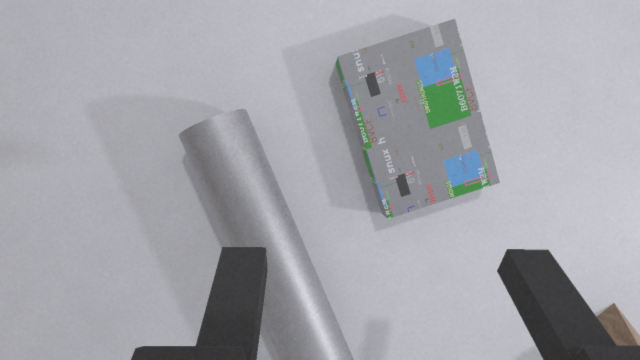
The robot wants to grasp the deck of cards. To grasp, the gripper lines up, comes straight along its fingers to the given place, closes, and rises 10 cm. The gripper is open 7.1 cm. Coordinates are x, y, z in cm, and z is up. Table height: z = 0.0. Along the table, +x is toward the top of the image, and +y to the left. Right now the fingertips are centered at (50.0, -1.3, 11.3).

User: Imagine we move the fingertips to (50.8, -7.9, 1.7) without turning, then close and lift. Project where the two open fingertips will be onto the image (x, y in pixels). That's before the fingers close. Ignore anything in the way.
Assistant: (403, 191) and (528, 192)

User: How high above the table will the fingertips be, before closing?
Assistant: 1.7 cm

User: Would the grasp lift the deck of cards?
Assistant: No.

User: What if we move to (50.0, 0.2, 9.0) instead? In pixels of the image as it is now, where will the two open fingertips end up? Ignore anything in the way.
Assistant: (232, 238) and (427, 240)

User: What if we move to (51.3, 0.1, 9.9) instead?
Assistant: (227, 206) and (439, 208)

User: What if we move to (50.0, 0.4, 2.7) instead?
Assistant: (252, 209) and (386, 210)

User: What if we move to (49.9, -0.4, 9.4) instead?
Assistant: (248, 246) and (450, 247)
